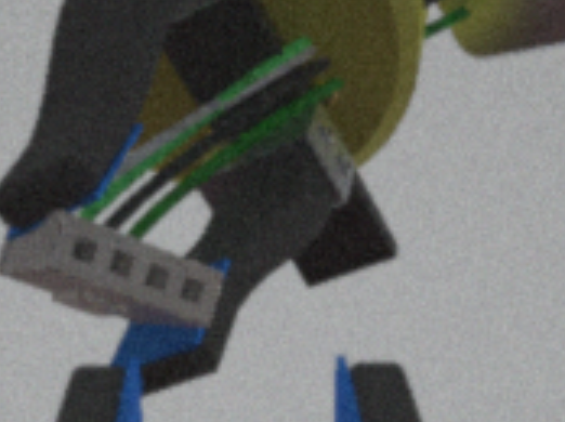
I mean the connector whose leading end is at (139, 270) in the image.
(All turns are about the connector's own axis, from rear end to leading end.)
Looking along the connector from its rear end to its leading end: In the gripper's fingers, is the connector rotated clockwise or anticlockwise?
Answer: Clockwise
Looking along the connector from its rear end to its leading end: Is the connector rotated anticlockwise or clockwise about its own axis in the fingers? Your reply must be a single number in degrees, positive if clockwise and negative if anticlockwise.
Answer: 32
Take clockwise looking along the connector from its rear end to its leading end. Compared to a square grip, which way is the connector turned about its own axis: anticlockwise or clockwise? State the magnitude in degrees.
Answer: 32° clockwise
